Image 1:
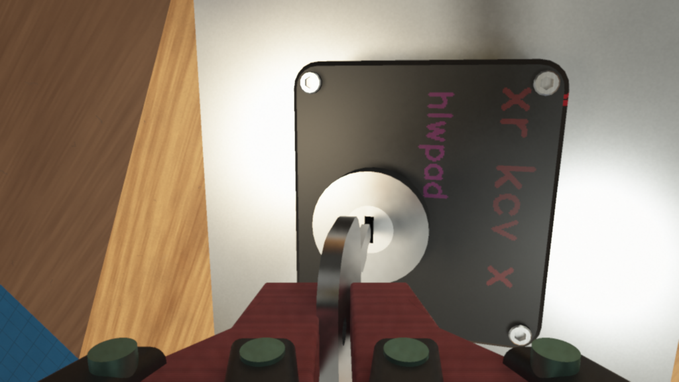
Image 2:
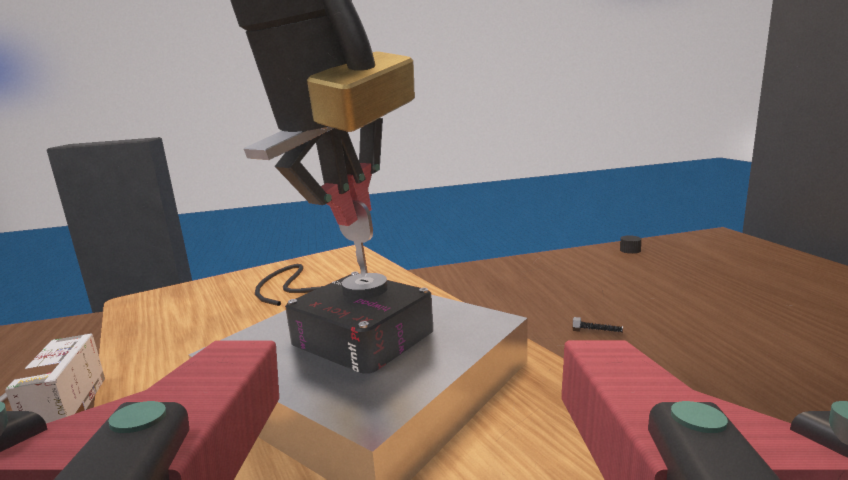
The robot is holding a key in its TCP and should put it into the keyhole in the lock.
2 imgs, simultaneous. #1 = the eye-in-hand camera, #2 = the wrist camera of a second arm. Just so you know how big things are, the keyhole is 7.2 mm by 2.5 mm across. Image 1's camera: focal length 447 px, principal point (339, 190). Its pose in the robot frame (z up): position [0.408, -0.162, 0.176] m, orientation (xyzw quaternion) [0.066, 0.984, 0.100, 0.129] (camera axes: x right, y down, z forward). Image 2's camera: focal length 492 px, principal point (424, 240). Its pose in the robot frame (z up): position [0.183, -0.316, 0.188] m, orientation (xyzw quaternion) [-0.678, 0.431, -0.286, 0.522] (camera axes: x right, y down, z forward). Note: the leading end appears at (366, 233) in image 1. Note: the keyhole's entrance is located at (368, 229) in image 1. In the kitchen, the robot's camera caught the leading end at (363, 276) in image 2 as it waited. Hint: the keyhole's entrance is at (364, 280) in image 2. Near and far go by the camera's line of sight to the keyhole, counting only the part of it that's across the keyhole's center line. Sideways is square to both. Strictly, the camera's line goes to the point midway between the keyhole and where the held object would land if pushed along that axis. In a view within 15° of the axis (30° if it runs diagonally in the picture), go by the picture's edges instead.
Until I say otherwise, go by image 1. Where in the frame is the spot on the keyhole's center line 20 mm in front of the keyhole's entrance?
(352, 257)
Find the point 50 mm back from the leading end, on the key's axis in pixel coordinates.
(331, 339)
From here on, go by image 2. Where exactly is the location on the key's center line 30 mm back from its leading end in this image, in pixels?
(356, 234)
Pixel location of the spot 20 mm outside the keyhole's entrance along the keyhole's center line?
(361, 252)
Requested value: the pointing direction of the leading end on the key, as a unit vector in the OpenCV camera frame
[0.10, 0.93, 0.36]
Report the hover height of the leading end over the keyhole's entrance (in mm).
3 mm
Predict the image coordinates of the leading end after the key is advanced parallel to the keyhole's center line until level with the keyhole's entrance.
(364, 280)
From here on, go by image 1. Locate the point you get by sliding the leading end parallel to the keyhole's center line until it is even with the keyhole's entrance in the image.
(368, 230)
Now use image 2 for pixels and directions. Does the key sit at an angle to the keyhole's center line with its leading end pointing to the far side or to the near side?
Far side
